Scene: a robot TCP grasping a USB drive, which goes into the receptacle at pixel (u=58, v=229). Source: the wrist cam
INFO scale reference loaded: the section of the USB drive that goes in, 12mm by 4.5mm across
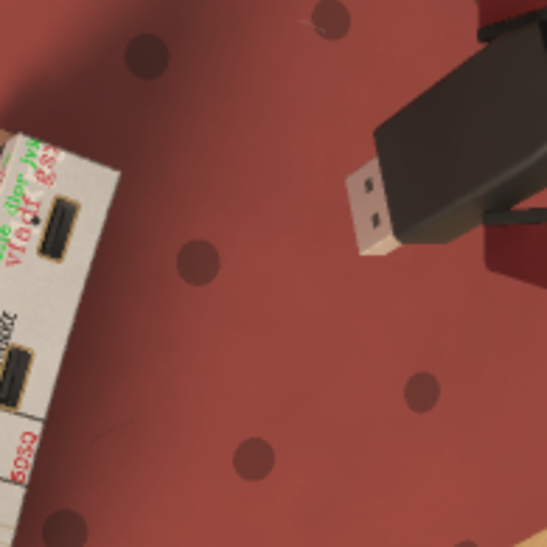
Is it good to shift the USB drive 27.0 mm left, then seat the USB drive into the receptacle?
No. Tilt the USB drive's back end 5° left and 18° toward the bottom of the picture, pivoting on its leading end. Turn it 20° clockwise, as seen from its back end. Then make that move, and guide it straight in.
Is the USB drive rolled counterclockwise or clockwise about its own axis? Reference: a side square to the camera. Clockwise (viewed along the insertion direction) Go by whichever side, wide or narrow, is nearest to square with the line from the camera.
Clockwise
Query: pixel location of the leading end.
[364, 216]
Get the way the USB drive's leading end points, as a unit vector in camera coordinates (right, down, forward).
[-0.59, 0.31, 0.74]
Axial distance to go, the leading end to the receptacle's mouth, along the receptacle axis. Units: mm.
Hard to tell from nearly end-on: about 78 to 102 mm. A side view would settle it.
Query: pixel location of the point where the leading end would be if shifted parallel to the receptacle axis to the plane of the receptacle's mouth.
[176, 231]
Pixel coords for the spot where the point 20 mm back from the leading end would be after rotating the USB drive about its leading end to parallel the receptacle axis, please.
[437, 211]
